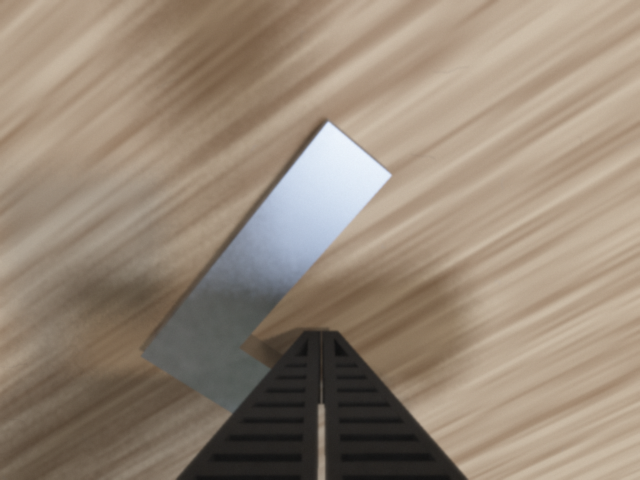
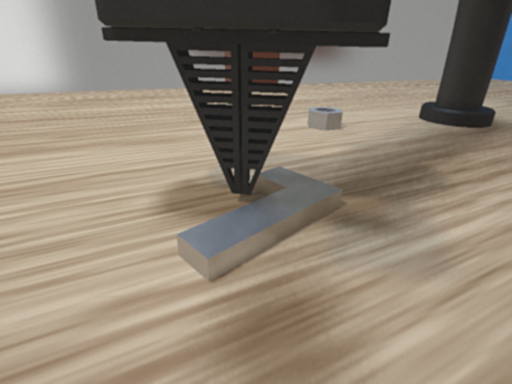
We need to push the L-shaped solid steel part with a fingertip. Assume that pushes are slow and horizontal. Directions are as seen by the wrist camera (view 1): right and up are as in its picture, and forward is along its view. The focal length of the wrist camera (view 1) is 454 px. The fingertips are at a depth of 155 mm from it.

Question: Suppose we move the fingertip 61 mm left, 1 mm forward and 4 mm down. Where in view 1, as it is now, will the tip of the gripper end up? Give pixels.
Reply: (145, 347)

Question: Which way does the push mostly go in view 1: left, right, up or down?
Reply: left

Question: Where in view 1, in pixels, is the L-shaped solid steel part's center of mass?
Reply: (257, 292)

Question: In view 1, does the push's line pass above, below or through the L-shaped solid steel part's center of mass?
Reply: Below it

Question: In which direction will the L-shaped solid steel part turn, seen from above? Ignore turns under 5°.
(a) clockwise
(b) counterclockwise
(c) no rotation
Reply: a

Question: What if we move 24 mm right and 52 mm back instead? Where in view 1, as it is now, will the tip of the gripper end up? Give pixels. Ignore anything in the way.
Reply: (426, 387)
